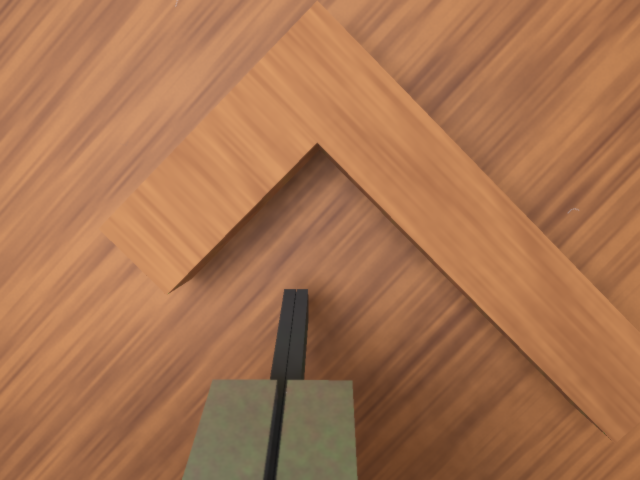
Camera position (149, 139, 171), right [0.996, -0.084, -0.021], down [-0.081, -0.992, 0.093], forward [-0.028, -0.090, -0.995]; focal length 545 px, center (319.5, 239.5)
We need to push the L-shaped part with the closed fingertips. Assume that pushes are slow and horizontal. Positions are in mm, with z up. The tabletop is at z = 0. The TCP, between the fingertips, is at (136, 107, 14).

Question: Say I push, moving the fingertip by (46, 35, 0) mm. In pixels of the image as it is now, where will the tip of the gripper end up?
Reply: (447, 166)

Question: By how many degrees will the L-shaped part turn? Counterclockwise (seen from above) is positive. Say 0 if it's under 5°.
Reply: 0

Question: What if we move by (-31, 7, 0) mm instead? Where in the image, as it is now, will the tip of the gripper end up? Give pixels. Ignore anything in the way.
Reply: (189, 288)

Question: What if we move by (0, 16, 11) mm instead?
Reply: (288, 250)
